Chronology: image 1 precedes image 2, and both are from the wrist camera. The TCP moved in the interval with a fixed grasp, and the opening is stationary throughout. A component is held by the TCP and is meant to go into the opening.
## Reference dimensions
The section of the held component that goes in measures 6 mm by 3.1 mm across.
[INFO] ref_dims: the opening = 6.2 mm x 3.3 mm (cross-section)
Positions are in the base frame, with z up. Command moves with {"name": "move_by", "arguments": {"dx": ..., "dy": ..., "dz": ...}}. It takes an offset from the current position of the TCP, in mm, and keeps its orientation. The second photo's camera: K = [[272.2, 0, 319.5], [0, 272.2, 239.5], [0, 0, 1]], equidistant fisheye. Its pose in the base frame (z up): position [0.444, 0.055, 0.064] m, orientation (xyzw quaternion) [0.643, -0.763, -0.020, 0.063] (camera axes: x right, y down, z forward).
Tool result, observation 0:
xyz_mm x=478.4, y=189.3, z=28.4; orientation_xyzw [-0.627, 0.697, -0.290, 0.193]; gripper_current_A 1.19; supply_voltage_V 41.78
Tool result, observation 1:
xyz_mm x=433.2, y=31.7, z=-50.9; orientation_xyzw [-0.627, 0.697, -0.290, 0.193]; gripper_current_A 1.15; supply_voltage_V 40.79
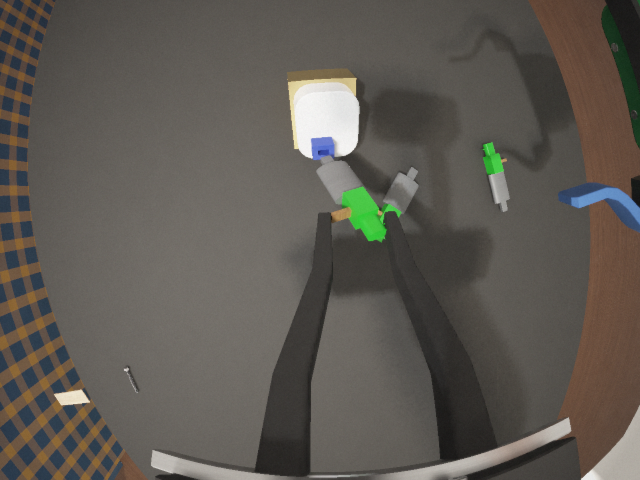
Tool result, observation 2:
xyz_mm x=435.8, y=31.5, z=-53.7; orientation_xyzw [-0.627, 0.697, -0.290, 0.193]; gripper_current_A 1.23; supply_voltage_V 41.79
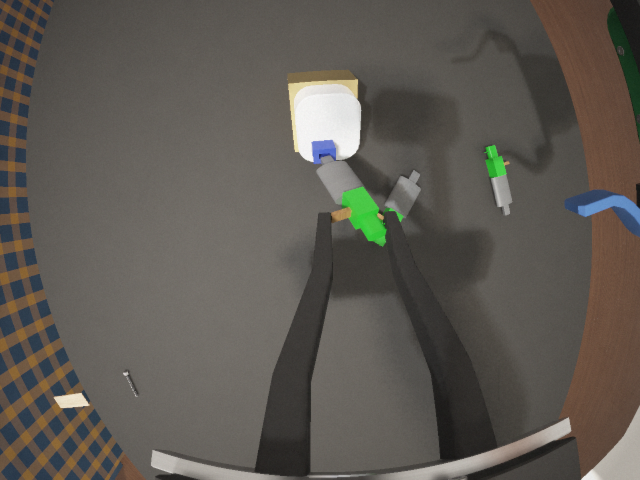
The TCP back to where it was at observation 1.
{"name": "move_by", "arguments": {"dx": -2.6, "dy": 0.2, "dz": 2.8}}
